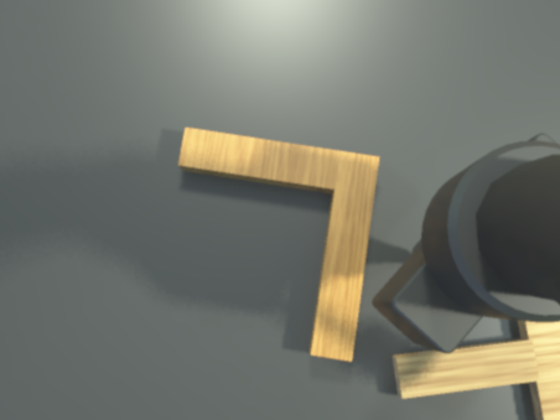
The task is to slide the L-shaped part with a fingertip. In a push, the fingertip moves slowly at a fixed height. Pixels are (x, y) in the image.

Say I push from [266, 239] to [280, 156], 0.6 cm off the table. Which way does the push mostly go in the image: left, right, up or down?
up

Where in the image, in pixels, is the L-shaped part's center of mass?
[306, 212]

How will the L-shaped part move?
It slides, and turns clockwise by about 10° (seen from above).
